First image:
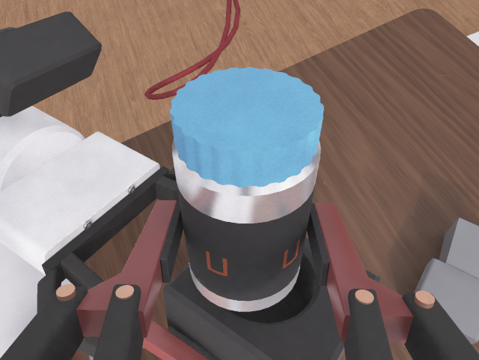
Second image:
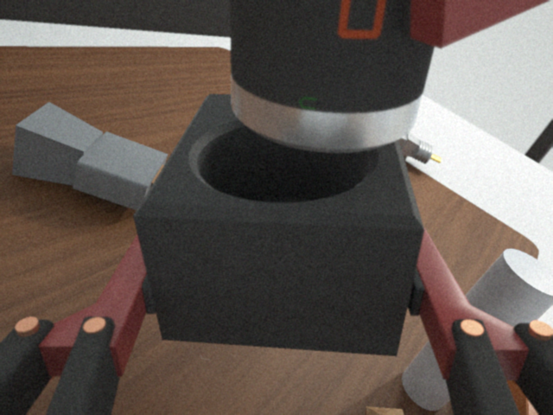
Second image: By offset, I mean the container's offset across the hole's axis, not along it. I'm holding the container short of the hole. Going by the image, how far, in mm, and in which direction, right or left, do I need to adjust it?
10 mm, left

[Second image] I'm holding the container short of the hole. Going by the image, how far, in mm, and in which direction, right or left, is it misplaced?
10 mm, right

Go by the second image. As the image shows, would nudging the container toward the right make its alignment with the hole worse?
Yes

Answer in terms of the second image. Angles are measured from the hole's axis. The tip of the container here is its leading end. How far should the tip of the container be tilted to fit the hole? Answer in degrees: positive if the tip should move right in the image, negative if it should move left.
+3.4°

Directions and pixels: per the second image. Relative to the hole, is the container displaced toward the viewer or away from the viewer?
Toward the viewer

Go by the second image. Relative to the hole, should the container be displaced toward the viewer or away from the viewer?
Away from the viewer
